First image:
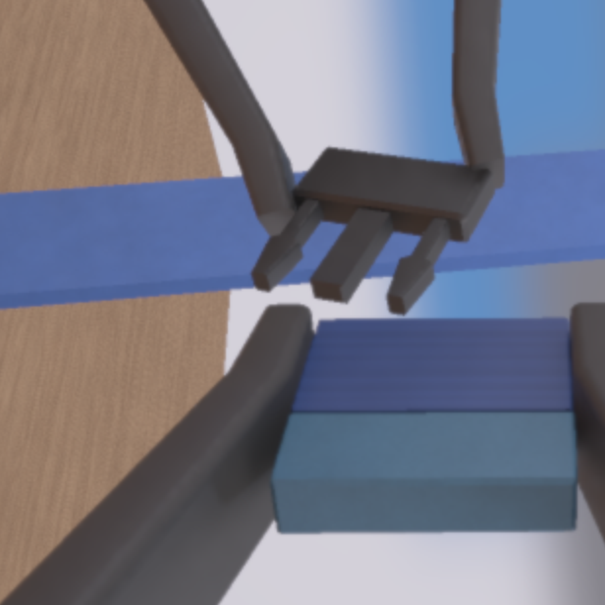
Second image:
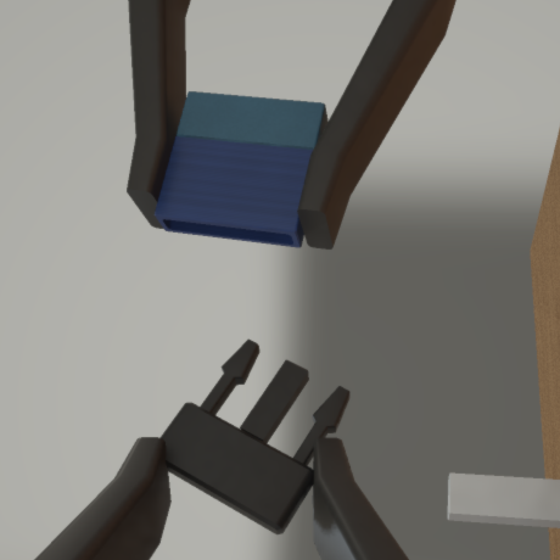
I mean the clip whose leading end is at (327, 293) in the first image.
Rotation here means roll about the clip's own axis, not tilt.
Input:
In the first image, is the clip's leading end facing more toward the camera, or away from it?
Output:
Toward
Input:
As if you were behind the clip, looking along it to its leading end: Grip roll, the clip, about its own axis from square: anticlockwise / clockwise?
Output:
Anticlockwise
